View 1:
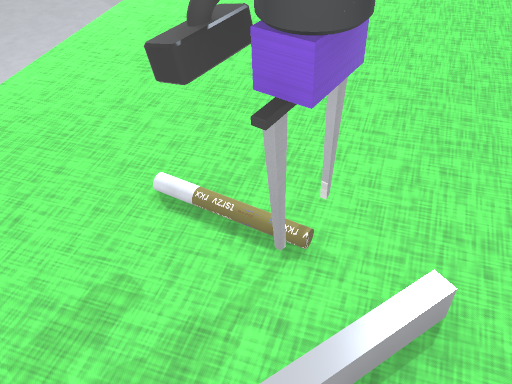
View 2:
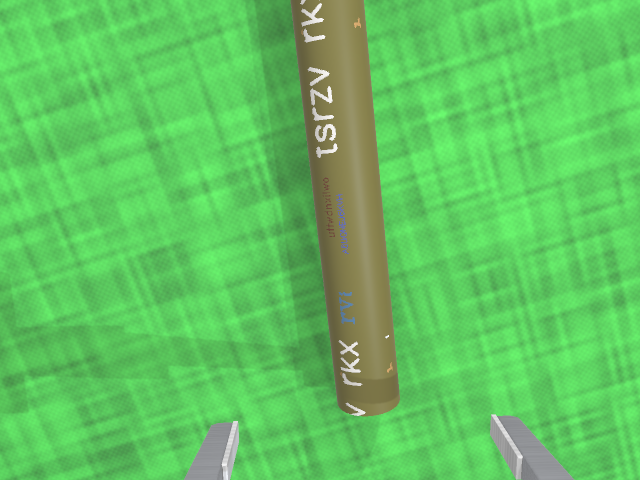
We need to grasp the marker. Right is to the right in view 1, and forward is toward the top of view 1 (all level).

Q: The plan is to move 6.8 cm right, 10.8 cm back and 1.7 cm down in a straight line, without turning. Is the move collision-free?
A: No.
